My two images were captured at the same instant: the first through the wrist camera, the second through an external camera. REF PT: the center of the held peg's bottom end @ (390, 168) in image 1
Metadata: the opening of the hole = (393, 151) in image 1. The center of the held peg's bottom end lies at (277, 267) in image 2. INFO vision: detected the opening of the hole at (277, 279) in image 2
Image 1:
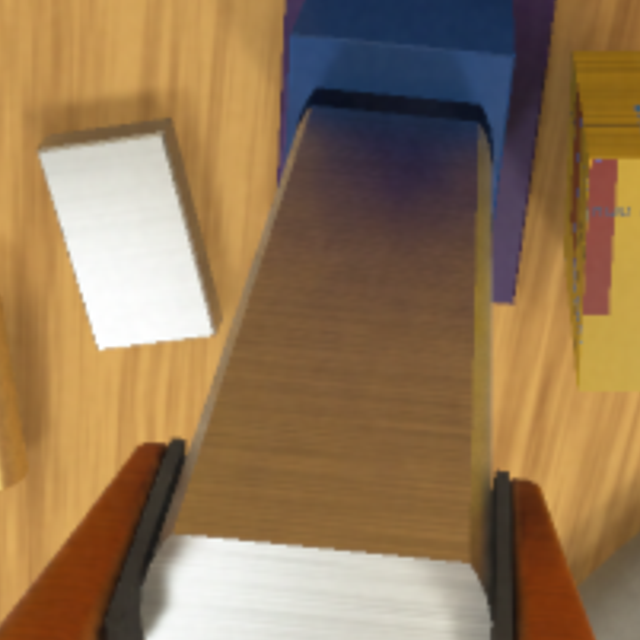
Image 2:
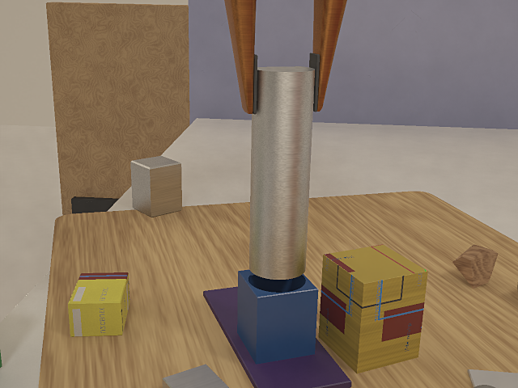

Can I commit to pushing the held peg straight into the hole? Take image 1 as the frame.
Yes. It's lined up and straight, so slide it straight in.
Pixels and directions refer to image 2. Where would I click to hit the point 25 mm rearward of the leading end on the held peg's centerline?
(278, 225)
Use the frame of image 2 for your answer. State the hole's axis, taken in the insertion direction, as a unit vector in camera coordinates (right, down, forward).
[-0.02, 0.95, 0.30]
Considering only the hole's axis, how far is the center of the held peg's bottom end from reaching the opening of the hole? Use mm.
7 mm
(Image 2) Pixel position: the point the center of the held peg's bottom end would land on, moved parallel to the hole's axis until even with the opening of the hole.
(276, 279)
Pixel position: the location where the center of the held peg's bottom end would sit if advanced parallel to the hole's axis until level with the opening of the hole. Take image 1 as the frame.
(393, 151)
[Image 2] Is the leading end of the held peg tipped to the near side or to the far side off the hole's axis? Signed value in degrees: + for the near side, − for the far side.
0
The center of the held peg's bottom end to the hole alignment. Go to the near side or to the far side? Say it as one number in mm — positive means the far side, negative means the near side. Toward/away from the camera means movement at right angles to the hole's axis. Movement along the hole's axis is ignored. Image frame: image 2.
0
